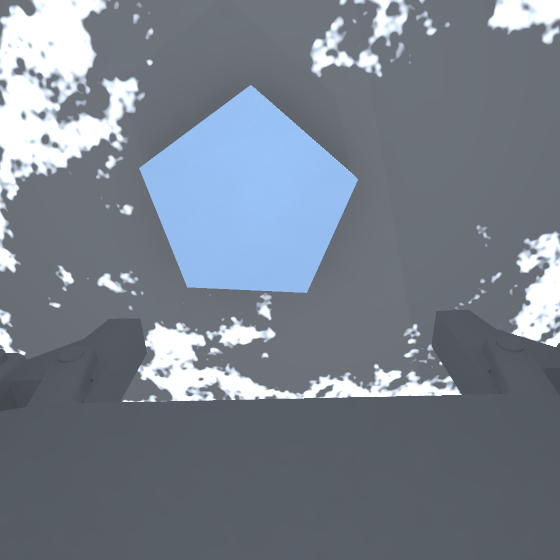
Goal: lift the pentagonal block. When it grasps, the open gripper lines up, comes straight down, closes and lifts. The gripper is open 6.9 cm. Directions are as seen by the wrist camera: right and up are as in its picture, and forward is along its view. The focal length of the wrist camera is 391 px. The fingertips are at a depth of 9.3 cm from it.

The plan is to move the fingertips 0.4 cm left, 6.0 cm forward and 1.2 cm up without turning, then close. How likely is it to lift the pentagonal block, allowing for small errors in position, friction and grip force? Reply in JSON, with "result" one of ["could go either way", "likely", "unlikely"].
{"result": "could go either way"}

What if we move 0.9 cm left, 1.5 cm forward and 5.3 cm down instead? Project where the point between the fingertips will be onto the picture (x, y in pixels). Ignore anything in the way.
[253, 517]
